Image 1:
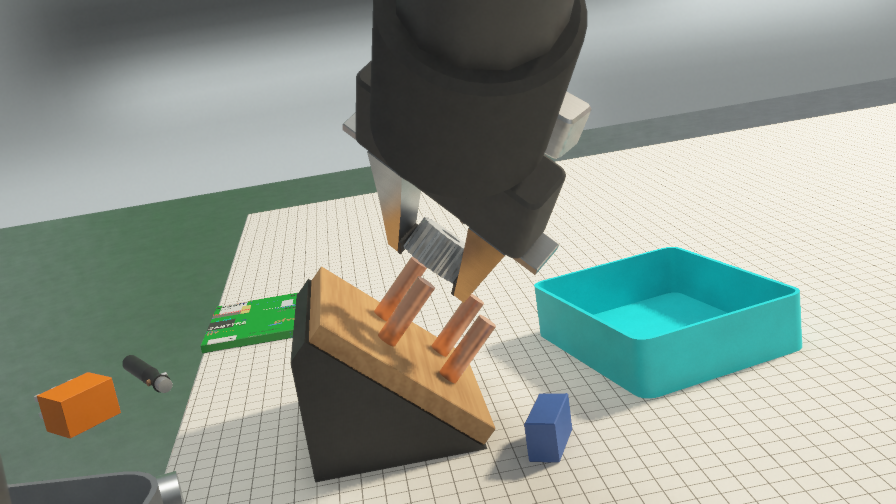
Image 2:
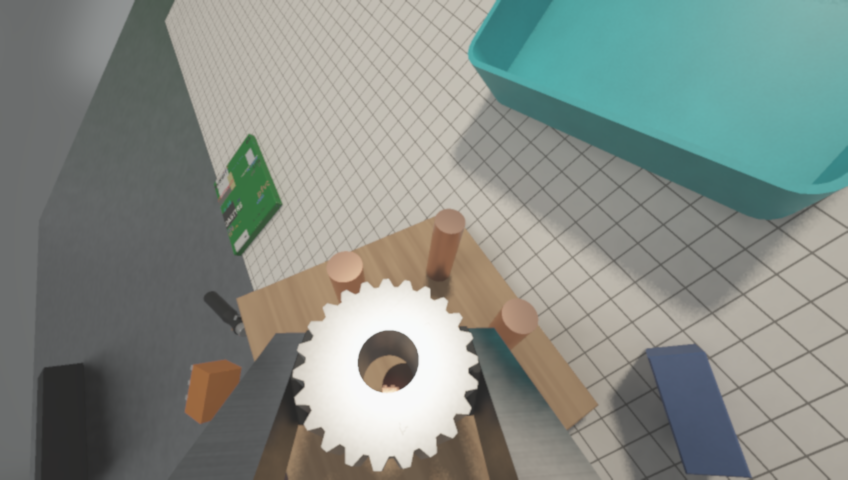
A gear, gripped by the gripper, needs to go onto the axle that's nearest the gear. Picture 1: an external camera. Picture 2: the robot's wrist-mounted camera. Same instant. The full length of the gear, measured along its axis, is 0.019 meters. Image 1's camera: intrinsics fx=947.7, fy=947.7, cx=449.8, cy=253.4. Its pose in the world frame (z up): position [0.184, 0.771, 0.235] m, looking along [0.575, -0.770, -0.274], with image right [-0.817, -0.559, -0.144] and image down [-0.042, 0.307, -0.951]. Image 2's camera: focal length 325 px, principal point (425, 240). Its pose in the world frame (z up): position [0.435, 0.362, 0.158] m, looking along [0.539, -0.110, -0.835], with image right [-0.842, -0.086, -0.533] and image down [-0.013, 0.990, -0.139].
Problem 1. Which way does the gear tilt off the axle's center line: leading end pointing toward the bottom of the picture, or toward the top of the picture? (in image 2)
down
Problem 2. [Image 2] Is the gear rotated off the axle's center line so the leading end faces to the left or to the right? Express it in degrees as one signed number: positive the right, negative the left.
-1
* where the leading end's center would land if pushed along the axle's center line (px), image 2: (389, 387)
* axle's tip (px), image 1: (426, 282)
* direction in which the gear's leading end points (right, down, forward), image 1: [-0.59, 0.80, 0.11]
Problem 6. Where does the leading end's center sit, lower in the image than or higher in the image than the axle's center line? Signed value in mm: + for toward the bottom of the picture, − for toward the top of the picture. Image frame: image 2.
0.6
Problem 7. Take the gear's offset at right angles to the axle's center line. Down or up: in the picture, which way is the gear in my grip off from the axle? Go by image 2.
down
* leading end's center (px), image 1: (430, 264)
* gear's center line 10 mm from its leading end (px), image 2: (388, 371)
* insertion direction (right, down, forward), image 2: [-0.08, 0.55, 0.83]
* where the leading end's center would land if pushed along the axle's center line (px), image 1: (420, 278)
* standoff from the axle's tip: 9.0 mm
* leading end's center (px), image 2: (388, 381)
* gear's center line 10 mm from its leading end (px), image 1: (441, 249)
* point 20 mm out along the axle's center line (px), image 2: (405, 368)
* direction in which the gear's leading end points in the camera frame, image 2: [-0.09, 0.57, 0.81]
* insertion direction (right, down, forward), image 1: [-0.56, 0.81, 0.14]
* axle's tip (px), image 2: (403, 384)
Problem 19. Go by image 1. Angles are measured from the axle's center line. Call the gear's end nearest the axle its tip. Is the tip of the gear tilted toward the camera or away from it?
toward
